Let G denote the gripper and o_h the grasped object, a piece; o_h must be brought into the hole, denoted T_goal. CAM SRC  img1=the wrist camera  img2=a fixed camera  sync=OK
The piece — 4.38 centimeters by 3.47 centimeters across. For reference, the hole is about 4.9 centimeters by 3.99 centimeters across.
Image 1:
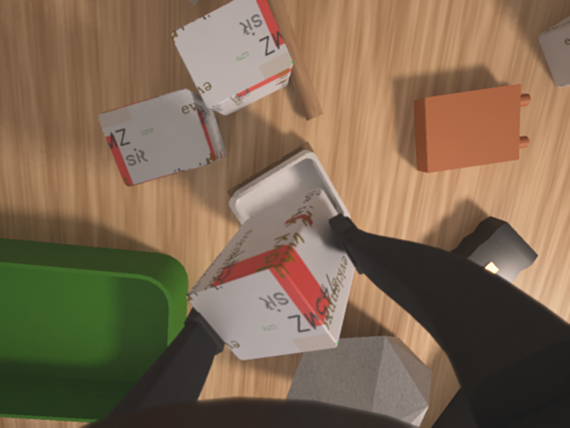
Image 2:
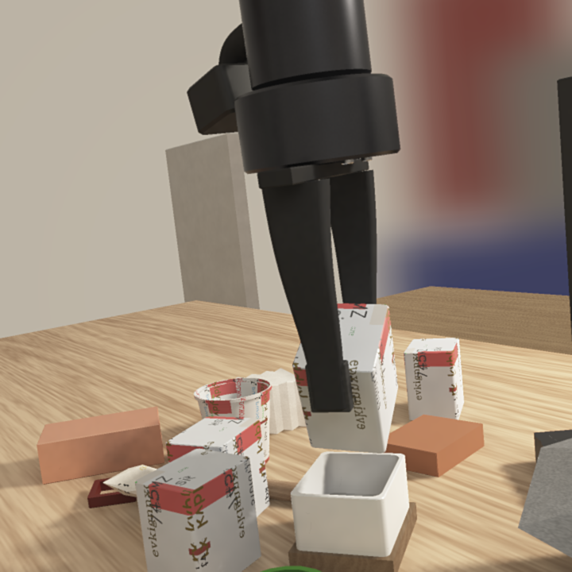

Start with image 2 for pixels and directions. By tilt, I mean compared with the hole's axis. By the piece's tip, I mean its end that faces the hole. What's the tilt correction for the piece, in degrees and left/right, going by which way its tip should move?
3° left

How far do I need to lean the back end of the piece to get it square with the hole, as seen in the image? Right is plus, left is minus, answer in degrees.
3°

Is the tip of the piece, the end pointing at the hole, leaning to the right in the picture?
Yes

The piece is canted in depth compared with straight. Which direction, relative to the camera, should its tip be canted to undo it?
Toward the camera

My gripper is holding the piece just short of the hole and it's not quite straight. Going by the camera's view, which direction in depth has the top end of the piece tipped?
Toward the camera

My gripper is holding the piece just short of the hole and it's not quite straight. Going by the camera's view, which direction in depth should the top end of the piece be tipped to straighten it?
Away from the camera

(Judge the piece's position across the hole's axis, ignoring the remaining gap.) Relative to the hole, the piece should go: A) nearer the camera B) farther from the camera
B

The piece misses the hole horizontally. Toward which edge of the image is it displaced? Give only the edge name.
right
